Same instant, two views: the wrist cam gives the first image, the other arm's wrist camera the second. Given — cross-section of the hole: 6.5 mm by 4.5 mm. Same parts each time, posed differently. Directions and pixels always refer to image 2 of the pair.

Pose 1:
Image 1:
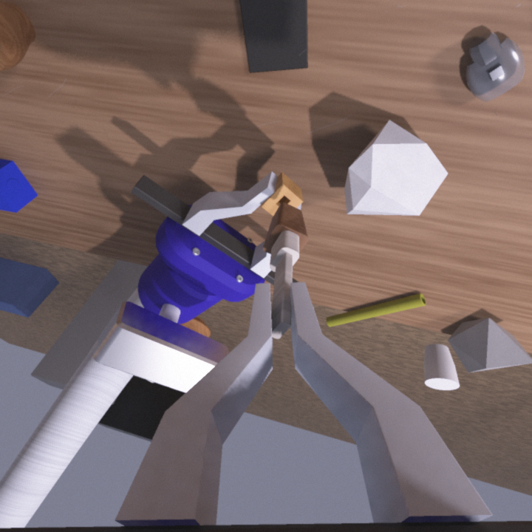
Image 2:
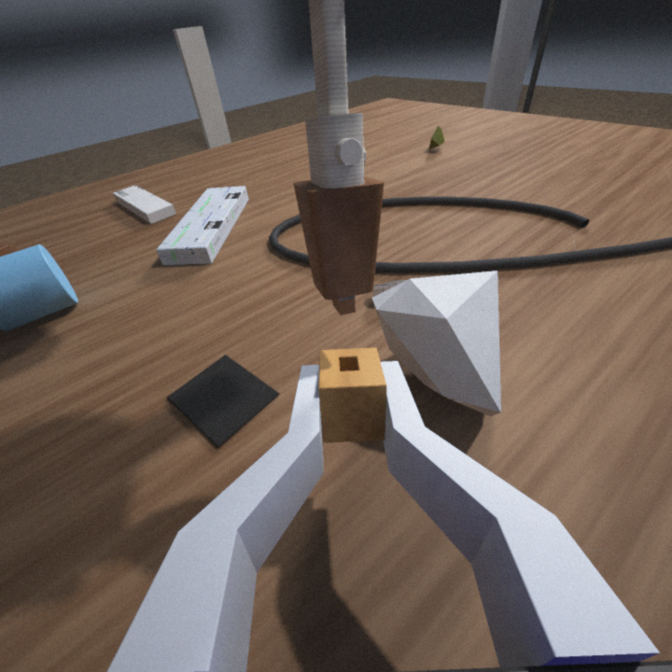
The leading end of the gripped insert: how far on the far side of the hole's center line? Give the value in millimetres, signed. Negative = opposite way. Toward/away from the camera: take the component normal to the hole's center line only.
3
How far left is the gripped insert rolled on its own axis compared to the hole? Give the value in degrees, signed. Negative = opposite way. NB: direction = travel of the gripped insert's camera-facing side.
-16
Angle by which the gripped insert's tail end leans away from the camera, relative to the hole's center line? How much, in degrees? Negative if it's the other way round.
-4
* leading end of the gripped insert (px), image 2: x=343, y=309
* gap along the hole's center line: 13 mm

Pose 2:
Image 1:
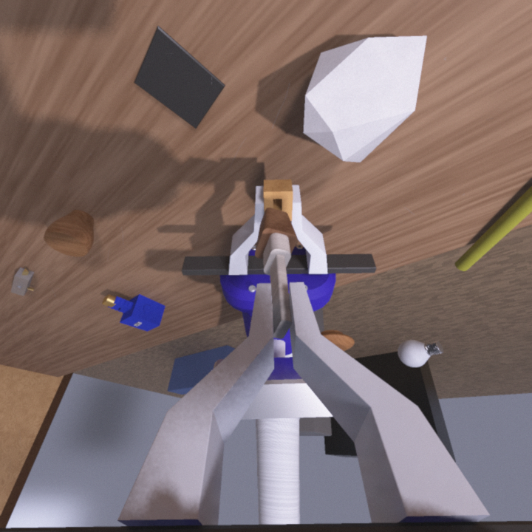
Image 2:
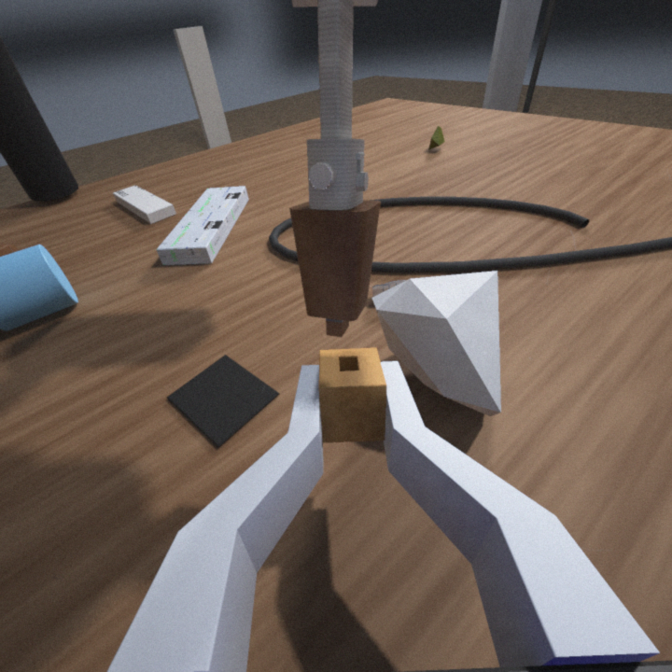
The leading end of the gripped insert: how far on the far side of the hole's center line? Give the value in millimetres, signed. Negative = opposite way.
-1
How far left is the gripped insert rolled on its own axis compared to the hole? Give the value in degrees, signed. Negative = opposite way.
19
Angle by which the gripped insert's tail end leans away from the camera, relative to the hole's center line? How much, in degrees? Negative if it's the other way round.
-1
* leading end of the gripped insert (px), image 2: x=337, y=331
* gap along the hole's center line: 9 mm

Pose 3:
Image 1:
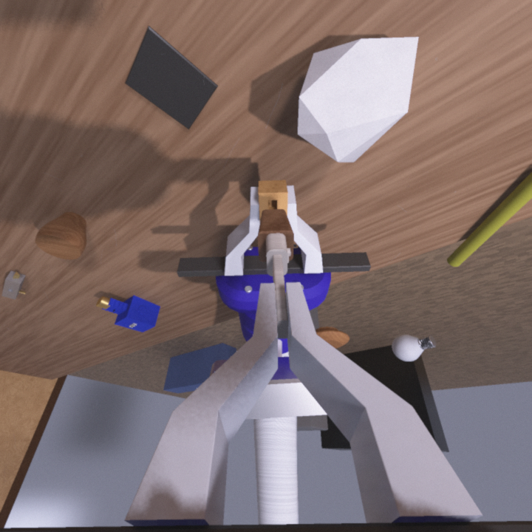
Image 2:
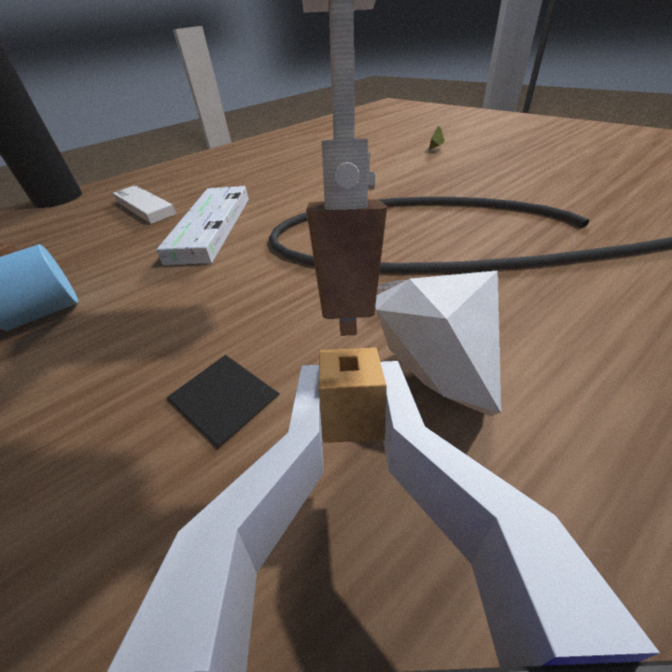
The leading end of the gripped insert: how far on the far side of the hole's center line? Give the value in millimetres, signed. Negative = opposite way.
0
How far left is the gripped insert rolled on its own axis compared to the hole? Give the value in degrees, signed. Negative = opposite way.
0
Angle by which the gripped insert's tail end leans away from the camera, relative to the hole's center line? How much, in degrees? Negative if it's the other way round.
0
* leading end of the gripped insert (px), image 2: x=347, y=330
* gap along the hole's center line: 9 mm

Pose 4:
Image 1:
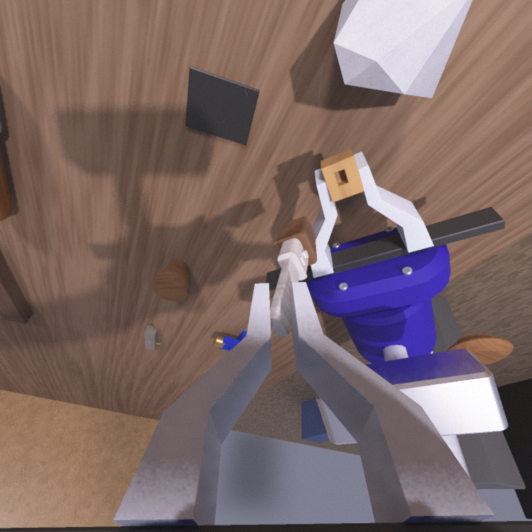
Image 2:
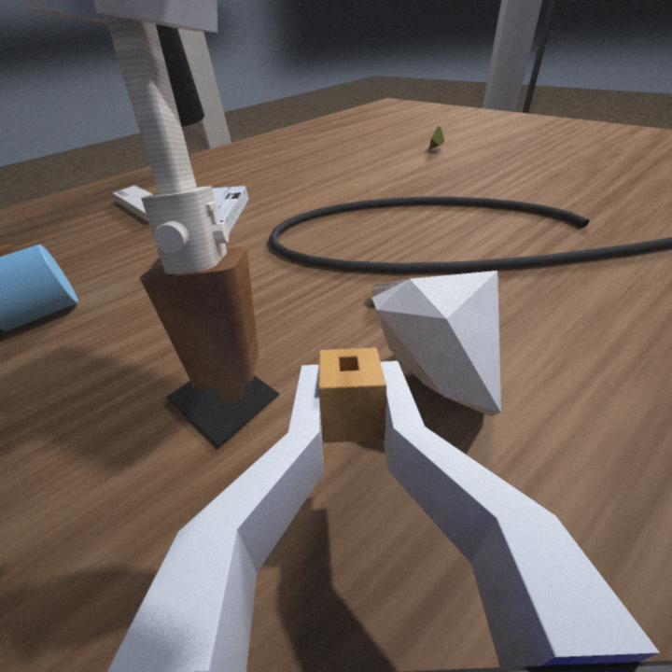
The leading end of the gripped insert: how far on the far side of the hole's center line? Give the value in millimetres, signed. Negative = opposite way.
-11
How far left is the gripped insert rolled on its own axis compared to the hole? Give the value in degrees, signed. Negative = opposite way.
-2
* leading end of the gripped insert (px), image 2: x=234, y=393
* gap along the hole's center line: 3 mm
